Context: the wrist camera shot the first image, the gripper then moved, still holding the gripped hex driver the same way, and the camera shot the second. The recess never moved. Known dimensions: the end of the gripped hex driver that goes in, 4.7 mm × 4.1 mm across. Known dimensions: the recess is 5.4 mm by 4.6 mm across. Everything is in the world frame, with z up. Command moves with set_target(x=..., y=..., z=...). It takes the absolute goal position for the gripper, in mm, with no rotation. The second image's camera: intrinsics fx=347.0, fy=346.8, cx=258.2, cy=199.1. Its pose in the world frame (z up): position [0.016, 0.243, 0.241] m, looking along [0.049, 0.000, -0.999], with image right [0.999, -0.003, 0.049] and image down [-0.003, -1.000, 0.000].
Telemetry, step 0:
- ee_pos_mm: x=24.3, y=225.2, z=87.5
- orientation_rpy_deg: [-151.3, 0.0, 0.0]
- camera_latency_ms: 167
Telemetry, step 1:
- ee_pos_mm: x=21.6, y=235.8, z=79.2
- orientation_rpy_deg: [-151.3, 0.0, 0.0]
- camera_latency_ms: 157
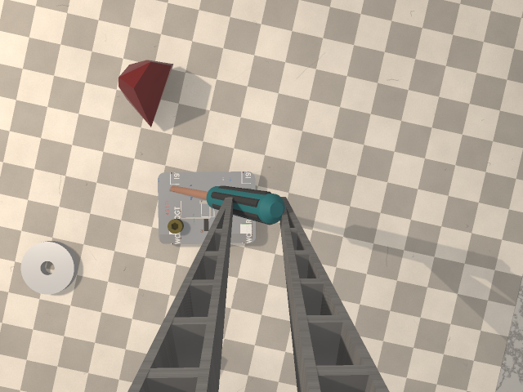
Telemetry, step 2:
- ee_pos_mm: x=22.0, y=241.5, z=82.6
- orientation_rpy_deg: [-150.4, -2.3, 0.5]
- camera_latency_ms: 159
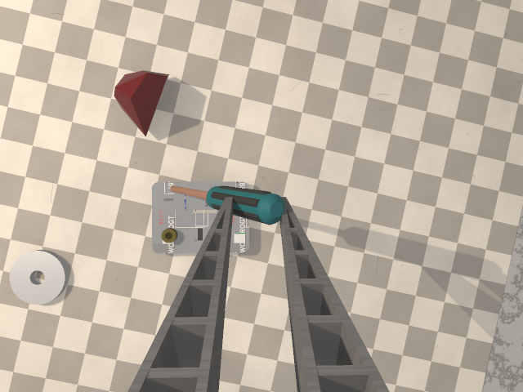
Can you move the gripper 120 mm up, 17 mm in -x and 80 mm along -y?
set_target(x=5.0, y=161.5, z=202.6)
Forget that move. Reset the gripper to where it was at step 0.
set_target(x=24.3, y=225.2, z=87.5)
